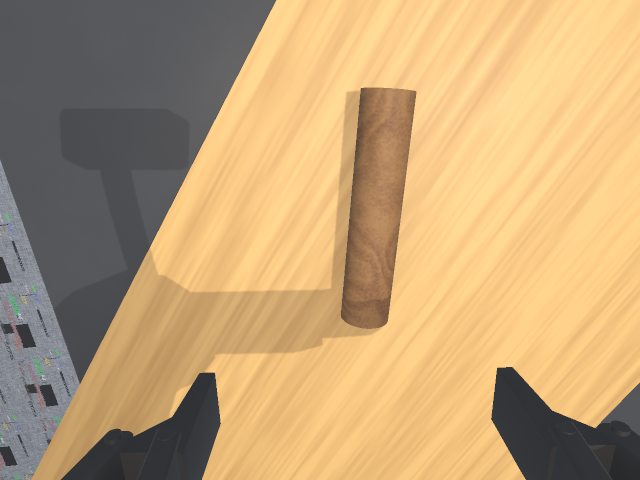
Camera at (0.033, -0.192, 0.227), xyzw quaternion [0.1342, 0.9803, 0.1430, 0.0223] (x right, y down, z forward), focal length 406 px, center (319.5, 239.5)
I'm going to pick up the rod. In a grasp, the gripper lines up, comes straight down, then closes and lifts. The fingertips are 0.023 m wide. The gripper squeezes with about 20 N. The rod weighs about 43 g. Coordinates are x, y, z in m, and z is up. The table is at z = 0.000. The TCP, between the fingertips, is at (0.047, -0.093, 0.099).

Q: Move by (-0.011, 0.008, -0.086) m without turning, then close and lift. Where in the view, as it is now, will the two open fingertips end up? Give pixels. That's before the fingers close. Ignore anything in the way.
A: (277, 308) and (454, 304)

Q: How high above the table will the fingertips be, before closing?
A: 0.013 m

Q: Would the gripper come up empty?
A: No.
